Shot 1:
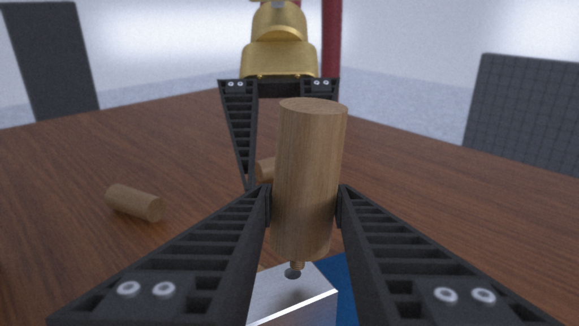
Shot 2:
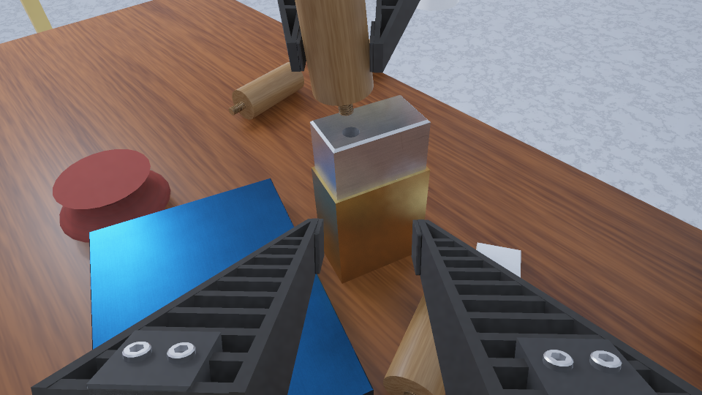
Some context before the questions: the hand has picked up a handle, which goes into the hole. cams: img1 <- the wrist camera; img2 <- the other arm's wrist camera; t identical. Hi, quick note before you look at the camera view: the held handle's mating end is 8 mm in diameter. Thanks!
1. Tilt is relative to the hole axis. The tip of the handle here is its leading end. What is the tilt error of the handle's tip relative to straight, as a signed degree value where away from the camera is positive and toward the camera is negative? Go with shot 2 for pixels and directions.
+2°

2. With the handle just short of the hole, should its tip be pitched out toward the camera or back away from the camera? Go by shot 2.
Out toward the camera

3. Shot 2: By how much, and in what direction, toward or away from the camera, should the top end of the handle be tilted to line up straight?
2° away from the camera

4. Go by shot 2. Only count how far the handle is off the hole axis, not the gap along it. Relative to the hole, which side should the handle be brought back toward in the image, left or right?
Right

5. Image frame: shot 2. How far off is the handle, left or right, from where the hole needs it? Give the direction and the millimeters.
1.9 mm left

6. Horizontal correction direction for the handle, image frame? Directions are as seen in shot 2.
right

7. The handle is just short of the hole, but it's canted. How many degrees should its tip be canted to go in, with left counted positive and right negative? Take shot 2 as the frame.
+5°

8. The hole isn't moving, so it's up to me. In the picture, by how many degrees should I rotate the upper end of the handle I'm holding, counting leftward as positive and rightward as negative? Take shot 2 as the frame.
-5°

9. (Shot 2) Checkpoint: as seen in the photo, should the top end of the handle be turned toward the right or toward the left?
right

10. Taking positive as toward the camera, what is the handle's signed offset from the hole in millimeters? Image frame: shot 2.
-5.0 mm
